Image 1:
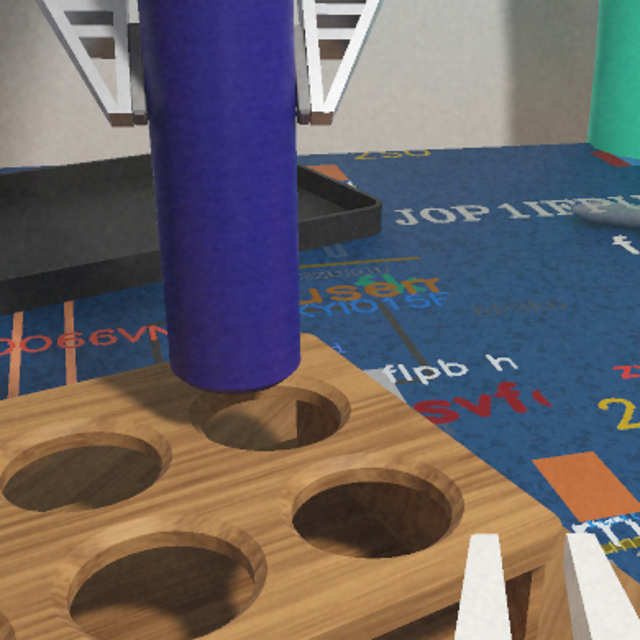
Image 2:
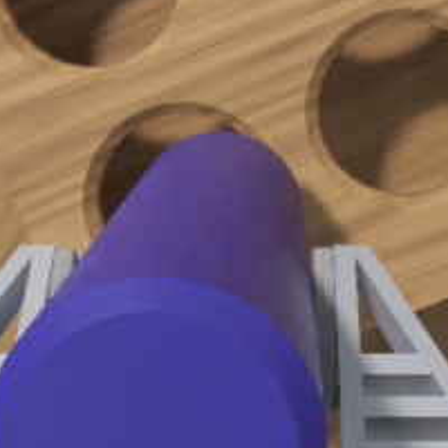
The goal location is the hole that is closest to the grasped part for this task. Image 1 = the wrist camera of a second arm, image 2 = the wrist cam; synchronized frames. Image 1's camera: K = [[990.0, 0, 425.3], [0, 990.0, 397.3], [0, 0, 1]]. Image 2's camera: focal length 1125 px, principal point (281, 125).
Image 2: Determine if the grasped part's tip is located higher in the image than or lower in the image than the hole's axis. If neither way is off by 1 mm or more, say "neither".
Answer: neither

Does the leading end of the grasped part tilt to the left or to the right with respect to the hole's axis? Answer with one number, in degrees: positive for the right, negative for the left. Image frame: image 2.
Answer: 0

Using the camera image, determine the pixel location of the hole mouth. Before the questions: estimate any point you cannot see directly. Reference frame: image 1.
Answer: (270, 409)

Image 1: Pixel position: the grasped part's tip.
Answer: (236, 369)

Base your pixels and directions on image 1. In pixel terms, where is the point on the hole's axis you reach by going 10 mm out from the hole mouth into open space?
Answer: (269, 364)

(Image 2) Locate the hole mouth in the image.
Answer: (183, 202)

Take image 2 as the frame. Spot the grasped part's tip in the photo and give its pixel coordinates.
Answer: (220, 211)

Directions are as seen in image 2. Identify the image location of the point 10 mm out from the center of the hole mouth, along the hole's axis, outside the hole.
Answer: (178, 214)

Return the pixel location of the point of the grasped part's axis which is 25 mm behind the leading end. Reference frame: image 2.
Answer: (210, 249)

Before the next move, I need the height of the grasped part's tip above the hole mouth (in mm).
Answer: 10

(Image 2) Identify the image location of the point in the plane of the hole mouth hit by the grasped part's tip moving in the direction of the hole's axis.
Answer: (223, 200)

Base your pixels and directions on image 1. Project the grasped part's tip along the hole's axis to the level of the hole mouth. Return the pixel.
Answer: (239, 412)
